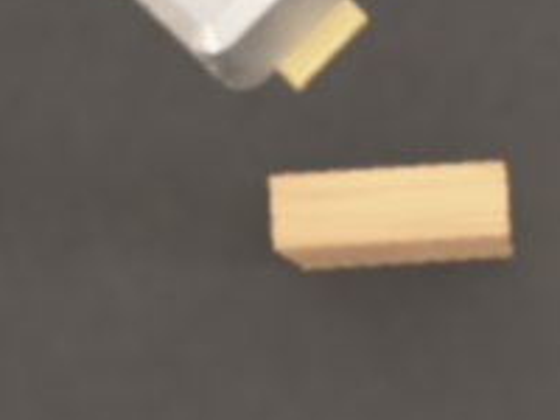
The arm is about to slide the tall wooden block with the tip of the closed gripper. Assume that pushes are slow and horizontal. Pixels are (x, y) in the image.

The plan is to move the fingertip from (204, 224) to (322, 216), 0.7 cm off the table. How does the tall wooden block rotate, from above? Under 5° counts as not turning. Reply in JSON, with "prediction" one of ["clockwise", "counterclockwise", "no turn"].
{"prediction": "no turn"}
